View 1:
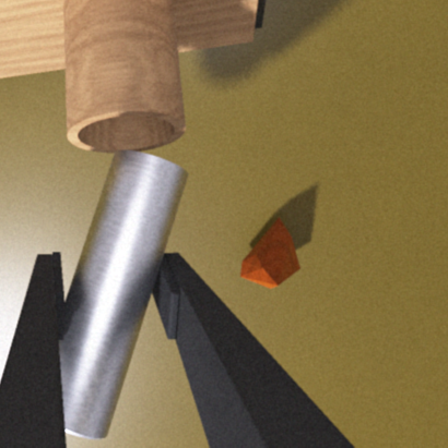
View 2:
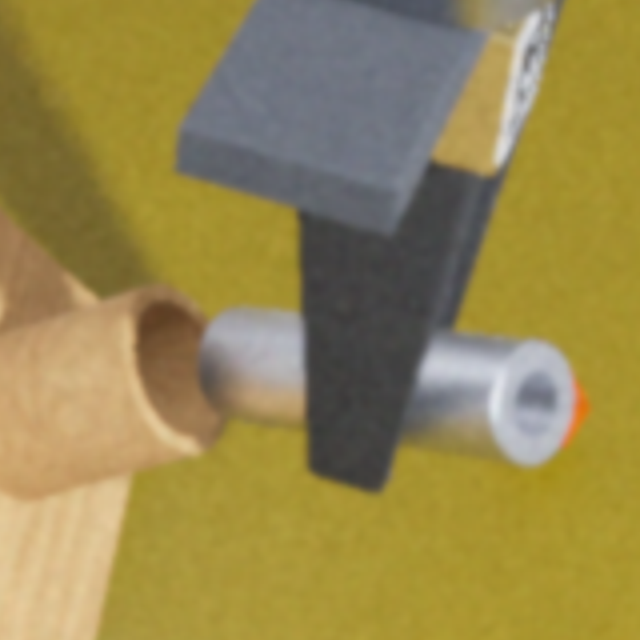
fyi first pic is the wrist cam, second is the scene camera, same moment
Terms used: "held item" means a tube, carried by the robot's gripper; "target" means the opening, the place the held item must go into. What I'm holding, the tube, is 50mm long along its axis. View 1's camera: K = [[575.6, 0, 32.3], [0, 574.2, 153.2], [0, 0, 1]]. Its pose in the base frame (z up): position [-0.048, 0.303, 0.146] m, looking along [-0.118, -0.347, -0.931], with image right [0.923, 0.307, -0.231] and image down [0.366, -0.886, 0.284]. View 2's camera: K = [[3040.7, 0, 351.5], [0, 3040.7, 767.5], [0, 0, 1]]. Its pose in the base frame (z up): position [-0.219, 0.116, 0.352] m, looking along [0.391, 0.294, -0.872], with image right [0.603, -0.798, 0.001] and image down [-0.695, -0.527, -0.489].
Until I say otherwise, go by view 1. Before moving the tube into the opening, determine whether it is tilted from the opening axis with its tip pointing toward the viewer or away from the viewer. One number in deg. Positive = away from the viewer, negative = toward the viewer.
-5
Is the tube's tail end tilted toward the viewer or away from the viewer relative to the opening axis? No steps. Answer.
away
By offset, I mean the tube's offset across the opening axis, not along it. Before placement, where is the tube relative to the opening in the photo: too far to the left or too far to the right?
It's too far to the right.
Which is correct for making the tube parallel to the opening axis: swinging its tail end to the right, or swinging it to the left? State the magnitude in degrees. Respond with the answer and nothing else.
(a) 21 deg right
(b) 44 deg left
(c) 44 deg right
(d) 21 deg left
a
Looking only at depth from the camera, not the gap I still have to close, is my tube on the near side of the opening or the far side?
It's on the far side.
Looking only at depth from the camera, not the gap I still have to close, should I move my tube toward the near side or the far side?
Toward the near side.
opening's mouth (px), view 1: (125, 134)
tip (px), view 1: (151, 163)
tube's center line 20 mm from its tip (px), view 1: (119, 262)
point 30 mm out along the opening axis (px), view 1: (136, 297)
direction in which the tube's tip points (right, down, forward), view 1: [0.33, -0.93, 0.16]
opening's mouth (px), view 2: (178, 368)
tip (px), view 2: (238, 364)
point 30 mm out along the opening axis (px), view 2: (371, 308)
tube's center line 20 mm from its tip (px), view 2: (352, 379)
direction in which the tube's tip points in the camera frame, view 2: [-0.73, -0.18, 0.66]
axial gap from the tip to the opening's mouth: 4.3 mm
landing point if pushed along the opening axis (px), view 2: (212, 372)
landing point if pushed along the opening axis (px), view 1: (149, 142)
